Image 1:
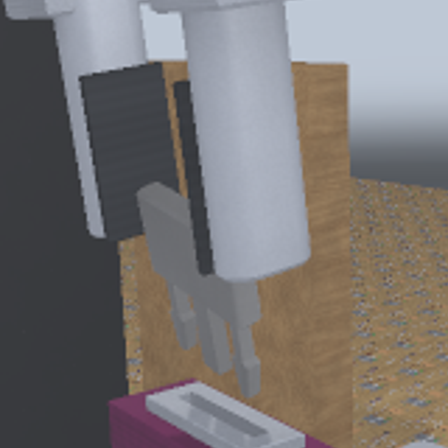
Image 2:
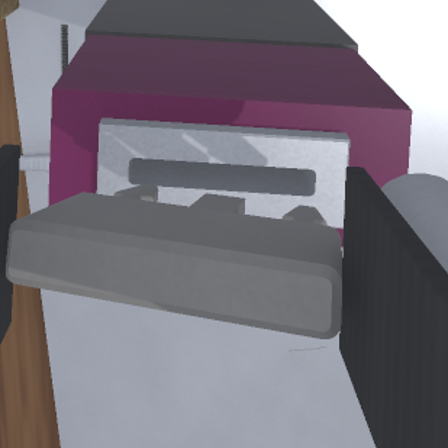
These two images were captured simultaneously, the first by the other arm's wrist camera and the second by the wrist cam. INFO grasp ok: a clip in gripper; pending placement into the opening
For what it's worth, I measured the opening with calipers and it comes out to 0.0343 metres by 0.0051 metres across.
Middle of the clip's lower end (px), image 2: x=225, y=207
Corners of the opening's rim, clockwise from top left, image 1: x=176, y=396, x=192, y=391, x=270, y=431, x=252, y=437
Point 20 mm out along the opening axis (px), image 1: x=217, y=336
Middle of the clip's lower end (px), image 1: x=218, y=367
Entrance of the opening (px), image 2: x=221, y=177
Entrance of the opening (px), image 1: x=221, y=413
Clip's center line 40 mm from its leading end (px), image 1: x=192, y=229
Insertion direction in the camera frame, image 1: [0.04, 0.97, 0.23]
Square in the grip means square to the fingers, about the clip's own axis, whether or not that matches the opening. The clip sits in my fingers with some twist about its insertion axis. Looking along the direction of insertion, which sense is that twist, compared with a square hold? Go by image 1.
Clockwise
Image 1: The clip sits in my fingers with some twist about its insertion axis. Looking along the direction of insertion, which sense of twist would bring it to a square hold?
Counterclockwise
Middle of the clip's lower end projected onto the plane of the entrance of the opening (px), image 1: x=220, y=413
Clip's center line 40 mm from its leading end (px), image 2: x=171, y=265
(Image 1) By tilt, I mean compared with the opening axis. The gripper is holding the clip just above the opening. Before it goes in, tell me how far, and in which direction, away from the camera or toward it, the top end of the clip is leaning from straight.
19 degrees, toward the camera
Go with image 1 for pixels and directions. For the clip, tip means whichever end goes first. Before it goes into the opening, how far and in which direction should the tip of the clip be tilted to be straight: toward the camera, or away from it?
19° toward the camera
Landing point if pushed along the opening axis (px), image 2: x=222, y=177
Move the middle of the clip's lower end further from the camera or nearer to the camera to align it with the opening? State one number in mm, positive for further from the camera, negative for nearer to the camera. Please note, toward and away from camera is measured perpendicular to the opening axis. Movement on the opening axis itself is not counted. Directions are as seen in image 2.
-0.1
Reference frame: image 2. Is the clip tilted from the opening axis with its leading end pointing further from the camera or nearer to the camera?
Further
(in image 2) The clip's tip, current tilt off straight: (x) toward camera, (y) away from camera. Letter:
y
